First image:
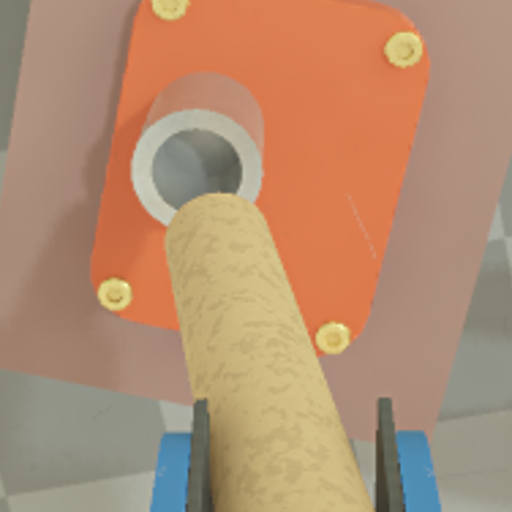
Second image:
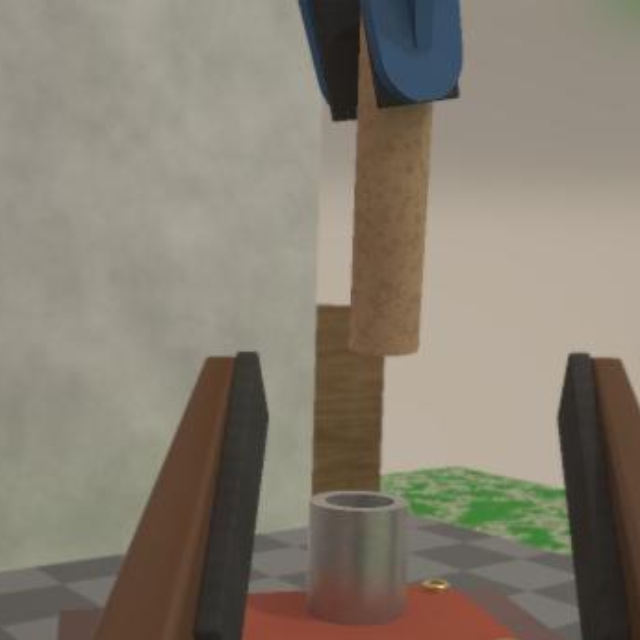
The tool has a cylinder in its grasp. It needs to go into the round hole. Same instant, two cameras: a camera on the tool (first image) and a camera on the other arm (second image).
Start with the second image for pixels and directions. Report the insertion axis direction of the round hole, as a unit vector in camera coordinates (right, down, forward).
[-0.04, 0.99, 0.14]
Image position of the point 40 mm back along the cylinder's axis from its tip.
(394, 129)
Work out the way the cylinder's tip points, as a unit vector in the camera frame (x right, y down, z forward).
[-0.05, 0.94, 0.33]
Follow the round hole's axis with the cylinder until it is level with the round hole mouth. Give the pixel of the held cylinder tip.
(378, 504)
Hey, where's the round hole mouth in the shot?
(359, 500)
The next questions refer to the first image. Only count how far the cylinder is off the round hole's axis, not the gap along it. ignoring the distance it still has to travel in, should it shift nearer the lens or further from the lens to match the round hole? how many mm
further from the lens, 2.5 mm
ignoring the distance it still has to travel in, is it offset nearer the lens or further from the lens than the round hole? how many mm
nearer the lens, 2.5 mm
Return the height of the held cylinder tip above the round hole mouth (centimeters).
3.08 cm
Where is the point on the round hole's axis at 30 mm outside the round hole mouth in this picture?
(181, 249)
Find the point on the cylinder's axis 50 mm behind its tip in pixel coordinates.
(289, 501)
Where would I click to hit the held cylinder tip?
(216, 240)
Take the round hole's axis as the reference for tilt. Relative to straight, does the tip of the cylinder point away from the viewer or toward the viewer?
toward
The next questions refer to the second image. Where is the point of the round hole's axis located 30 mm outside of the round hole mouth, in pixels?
(364, 350)
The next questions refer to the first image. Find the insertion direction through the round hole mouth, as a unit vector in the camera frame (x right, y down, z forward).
[0.05, -0.26, 0.96]
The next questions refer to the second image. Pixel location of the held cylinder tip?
(383, 347)
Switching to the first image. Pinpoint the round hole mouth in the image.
(196, 172)
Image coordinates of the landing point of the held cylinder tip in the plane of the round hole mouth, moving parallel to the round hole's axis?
(227, 161)
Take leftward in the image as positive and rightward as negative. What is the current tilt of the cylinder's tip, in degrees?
11°
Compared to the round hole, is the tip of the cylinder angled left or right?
Left.
